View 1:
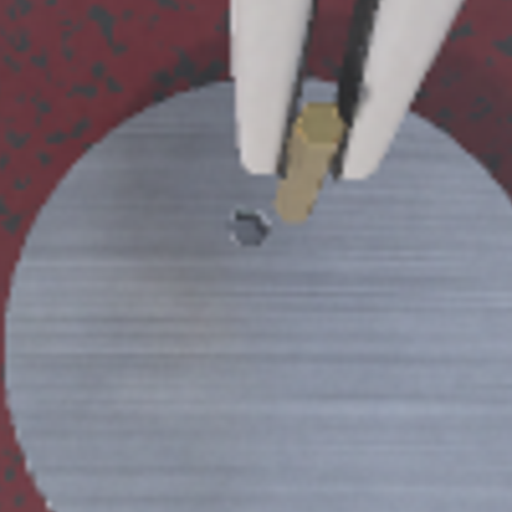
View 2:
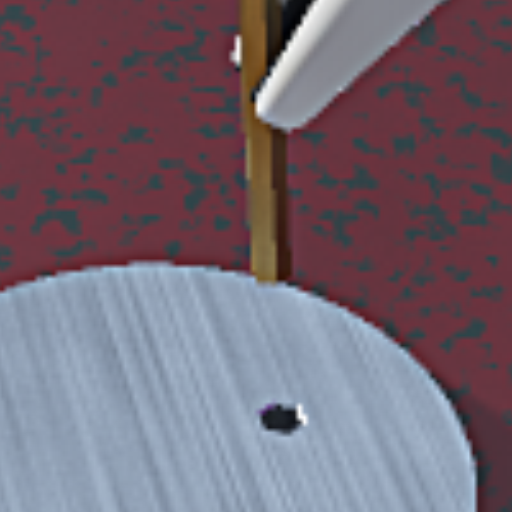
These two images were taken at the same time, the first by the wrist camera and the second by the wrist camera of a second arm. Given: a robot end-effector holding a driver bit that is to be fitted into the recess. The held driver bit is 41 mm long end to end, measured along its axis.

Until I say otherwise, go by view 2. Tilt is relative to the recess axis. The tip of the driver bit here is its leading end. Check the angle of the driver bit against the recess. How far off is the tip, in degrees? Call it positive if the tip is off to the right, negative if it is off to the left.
+6°
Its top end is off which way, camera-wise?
Away from the camera.
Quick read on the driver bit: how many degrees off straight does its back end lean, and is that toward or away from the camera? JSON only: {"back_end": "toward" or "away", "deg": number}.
{"back_end": "away", "deg": 6}
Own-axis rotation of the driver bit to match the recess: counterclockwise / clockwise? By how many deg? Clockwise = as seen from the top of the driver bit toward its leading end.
Unclear from this view: somewhere between 15° clockwise and 19° counterclockwise. A closer look or another angle would help.
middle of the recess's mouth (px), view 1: (249, 228)
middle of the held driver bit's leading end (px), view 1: (294, 205)
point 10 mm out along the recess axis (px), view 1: (261, 210)
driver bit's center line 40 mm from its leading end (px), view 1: (319, 126)
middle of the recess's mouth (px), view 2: (281, 417)
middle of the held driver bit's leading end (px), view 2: (271, 276)
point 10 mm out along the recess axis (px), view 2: (286, 358)
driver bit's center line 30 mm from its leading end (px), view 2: (261, 51)
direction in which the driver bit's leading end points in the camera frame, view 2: [0.01, 0.80, 0.59]
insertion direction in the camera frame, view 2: [-0.08, 0.74, 0.67]
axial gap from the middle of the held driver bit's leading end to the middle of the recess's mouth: 25.0 mm
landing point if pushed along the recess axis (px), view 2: (261, 428)
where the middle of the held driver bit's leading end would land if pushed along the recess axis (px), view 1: (260, 250)
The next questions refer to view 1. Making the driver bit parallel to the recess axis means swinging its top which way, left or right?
right
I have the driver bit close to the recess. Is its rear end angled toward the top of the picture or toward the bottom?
Bottom
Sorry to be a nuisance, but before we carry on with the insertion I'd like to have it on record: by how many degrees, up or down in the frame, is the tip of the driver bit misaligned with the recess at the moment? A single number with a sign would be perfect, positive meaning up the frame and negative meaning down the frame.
+4°
